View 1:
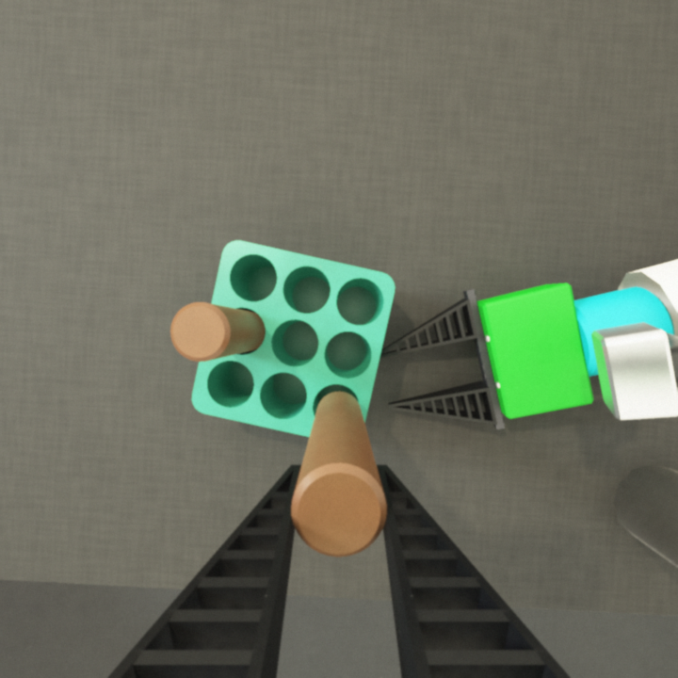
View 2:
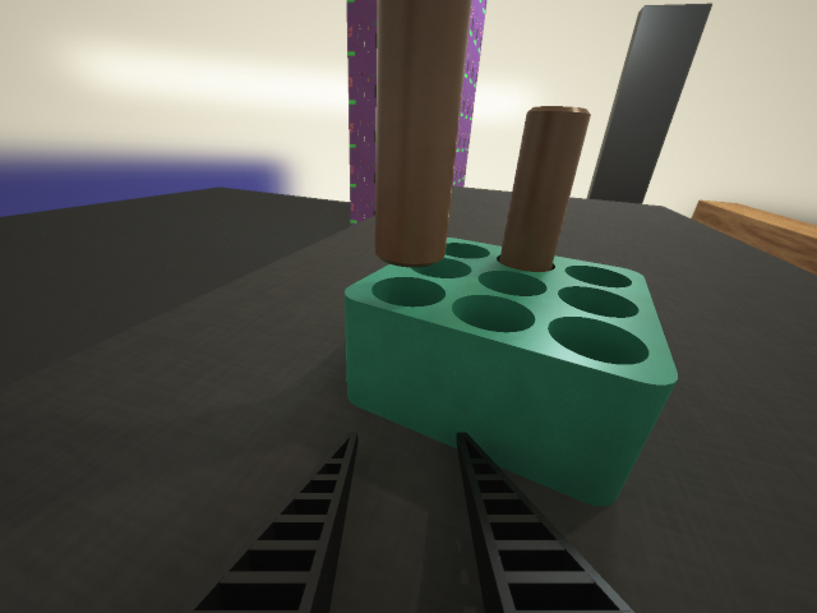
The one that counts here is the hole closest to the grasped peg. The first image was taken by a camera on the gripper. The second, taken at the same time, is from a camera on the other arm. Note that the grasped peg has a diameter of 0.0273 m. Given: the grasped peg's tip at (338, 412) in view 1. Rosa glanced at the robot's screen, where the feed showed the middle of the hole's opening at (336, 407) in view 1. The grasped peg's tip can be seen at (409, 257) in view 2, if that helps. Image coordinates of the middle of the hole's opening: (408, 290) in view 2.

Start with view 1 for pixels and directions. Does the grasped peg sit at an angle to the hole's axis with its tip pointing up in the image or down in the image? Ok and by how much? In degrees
0 deg
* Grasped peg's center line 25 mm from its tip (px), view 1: (338, 423)
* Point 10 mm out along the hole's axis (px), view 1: (336, 411)
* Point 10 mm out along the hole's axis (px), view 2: (410, 267)
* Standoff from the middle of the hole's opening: 14.8 mm
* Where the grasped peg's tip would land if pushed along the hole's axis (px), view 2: (407, 292)
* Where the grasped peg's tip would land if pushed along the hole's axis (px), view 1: (338, 407)
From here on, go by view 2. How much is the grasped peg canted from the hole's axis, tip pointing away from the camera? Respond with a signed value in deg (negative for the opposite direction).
0
